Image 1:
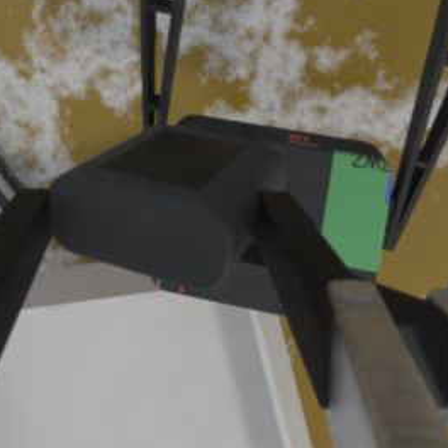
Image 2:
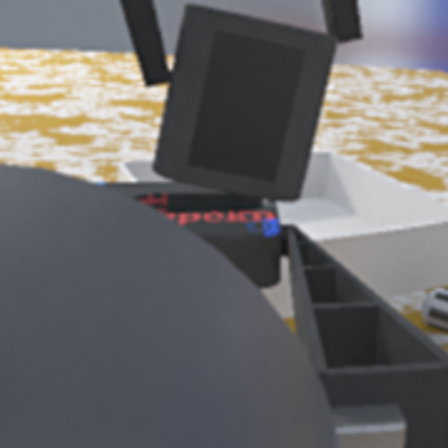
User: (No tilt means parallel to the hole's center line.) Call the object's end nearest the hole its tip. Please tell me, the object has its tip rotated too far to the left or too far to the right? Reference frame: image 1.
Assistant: Too far to the right.
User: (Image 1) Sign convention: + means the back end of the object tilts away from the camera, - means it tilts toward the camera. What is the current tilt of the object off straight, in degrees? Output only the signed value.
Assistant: +3
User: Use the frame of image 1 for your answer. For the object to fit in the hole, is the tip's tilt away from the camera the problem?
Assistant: No
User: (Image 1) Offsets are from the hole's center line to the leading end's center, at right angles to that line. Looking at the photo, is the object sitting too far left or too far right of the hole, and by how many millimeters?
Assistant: Too far left, 12.2 mm
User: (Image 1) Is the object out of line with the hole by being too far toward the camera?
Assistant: Yes
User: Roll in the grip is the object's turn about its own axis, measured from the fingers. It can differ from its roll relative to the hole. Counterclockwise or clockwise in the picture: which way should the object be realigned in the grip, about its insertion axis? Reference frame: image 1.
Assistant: counterclockwise
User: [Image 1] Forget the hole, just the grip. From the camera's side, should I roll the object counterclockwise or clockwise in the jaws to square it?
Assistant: counterclockwise
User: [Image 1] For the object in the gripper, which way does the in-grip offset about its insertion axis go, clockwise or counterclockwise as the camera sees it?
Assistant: clockwise
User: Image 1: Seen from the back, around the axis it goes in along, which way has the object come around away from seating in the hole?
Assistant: Counterclockwise
